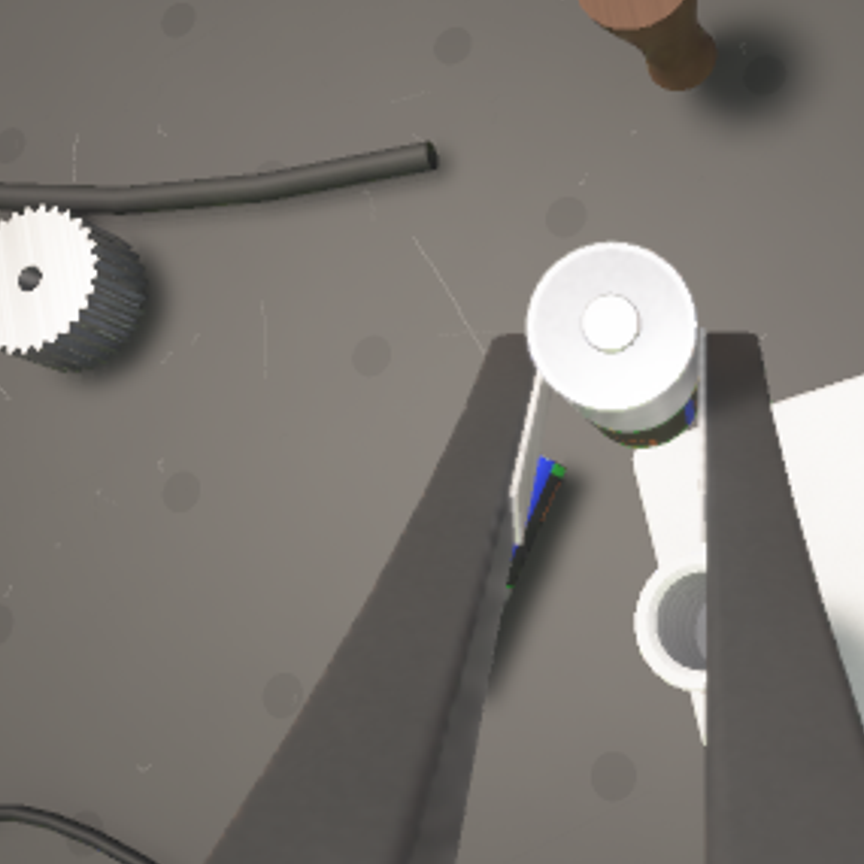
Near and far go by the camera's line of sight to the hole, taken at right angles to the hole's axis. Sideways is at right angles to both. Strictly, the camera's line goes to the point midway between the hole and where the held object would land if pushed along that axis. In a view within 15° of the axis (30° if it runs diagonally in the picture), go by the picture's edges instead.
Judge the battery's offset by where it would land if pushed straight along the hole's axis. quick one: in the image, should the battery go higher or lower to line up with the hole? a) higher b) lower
b
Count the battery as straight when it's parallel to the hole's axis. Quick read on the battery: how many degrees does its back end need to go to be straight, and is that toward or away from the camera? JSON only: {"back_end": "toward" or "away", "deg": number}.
{"back_end": "away", "deg": 15}
